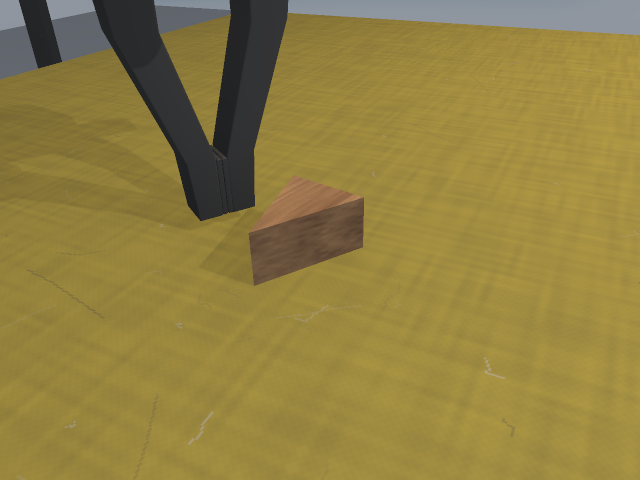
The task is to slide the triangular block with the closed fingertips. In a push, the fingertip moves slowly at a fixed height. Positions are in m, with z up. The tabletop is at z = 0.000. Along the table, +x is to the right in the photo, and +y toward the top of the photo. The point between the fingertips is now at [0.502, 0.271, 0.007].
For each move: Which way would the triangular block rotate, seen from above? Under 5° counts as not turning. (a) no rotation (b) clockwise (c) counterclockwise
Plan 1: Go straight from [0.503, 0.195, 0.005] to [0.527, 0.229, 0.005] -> a
